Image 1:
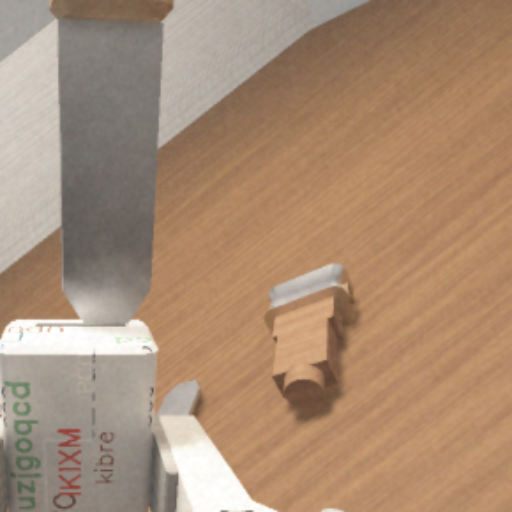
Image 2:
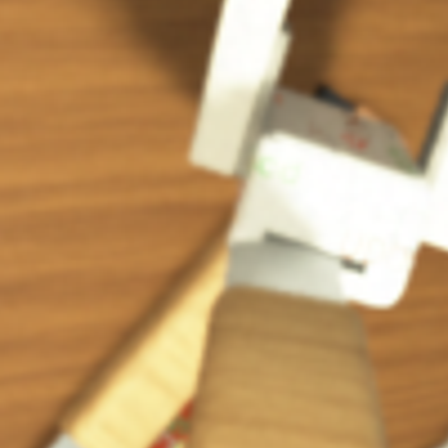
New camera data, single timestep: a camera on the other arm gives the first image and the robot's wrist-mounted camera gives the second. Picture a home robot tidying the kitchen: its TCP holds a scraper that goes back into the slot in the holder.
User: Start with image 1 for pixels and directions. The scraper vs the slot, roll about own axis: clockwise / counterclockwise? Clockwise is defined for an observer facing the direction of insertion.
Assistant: Counterclockwise

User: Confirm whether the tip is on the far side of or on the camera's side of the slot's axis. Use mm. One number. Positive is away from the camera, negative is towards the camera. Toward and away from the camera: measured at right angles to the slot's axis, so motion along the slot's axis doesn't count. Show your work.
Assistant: Image 1: tip at (106, 323), slot at (80, 324)
Image 2: tip at (284, 247), slot at (315, 254)
Let g be the gap along the axis, d the offset away from image 1's camera, and s the offset to the right in image 1
s ≈ 6.0 mm
In image 1 it looks 0.3 mm out along the axis: 0.97 g + 0.24 d - 0.01 s = 0.3
In image 2 it looks -1.9 mm out along the axis: 0.22 g + 0.88 d - 0.42 s = -1.9
Solving: g = 0.2 mm, d = 0.7 mm
Final answer: 0.7

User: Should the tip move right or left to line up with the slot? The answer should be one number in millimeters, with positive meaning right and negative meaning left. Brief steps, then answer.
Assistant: Tip at (106, 323), slot at (80, 324)
Gap along the axis ≈ 0.1 mm
Pushed straight in, it lands at (106, 324)
Its miss has a component of 25.4 px right
Scale that way ≈ 4.24 px/mm
Offset = 25.4 / 4.24 = 6.0 mm
Final answer: -6.0

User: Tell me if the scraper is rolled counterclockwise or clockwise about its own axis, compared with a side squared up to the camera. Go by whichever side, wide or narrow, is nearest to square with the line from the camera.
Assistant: Counterclockwise
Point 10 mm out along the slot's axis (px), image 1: (80, 281)
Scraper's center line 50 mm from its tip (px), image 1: (109, 73)
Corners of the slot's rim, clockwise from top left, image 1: (36, 323), (124, 323), (126, 326), (35, 326)
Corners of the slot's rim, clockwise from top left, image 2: (264, 229), (371, 263), (365, 279), (259, 244)
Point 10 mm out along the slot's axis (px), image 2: (316, 266)
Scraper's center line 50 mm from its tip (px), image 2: (284, 318)
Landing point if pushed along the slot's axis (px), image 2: (284, 247)
